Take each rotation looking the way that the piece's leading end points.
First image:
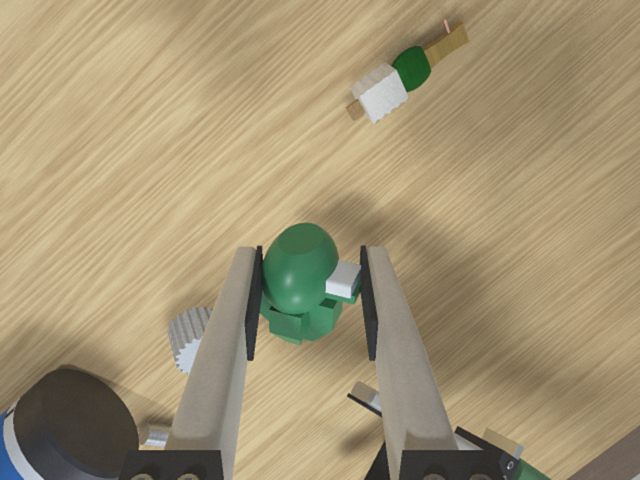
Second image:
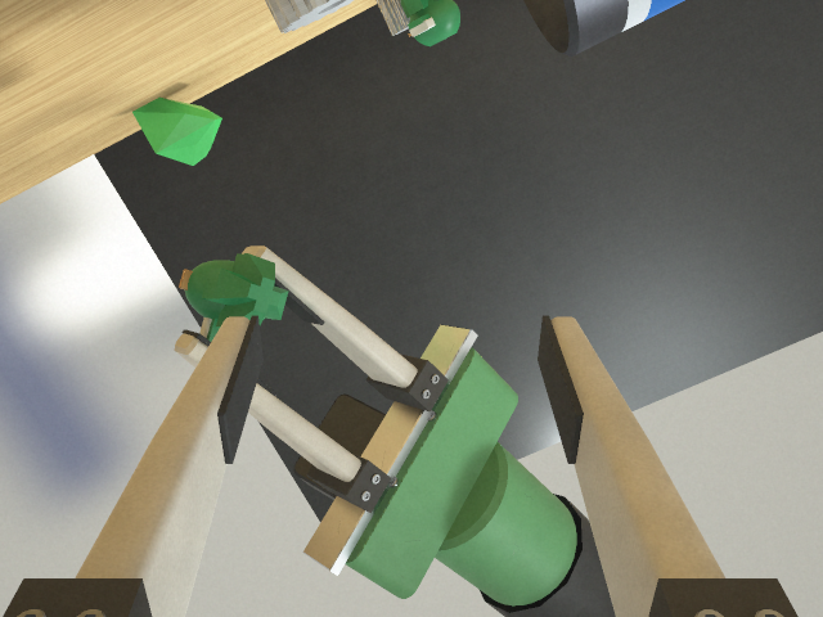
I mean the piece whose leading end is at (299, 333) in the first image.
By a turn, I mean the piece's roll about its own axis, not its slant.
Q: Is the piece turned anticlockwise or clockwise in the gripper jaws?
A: Clockwise
